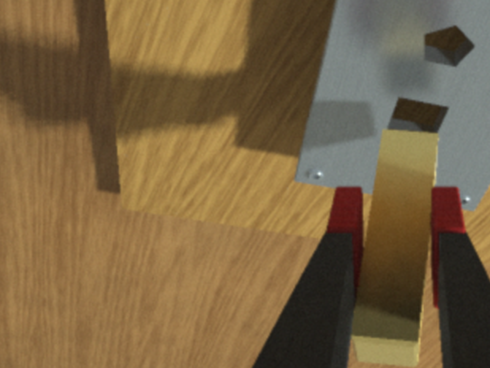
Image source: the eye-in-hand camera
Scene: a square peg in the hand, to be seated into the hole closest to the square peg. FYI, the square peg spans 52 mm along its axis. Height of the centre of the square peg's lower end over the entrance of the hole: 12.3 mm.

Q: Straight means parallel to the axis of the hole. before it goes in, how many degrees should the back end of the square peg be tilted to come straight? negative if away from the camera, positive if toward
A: +5°
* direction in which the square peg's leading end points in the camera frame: [0.10, -0.82, 0.56]
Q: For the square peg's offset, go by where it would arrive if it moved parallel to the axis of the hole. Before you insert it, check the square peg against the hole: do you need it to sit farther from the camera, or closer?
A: Farther
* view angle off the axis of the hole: 46°
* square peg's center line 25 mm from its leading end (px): [399, 236]
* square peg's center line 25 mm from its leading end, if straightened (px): [411, 231]
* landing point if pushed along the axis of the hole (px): [410, 108]
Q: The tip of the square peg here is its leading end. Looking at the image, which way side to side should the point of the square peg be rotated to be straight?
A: Left
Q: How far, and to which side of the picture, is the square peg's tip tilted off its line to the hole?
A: 6° to the right
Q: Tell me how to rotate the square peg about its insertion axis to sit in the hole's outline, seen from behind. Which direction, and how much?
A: Clockwise, 15 degrees
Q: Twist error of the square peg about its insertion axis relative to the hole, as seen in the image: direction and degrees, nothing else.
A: counterclockwise 15°
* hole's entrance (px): [416, 119]
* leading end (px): [410, 145]
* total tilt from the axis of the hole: 8°
